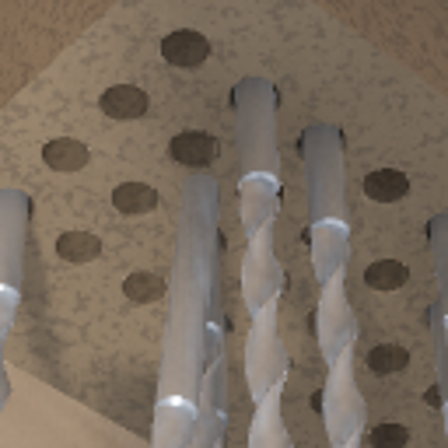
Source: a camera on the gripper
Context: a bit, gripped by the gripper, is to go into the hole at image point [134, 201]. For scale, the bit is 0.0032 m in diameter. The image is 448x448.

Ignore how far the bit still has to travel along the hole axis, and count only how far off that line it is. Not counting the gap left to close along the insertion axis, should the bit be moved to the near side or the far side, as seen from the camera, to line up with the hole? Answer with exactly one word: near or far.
far

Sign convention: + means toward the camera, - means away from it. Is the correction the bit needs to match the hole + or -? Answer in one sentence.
The correction is -.

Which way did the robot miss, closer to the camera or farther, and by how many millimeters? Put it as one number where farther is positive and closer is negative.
-4.4 mm

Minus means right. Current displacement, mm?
-5.7 mm

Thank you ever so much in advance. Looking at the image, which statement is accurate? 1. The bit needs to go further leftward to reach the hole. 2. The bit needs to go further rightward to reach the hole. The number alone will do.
1

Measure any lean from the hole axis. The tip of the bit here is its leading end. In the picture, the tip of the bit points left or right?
right

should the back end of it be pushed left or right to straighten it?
right
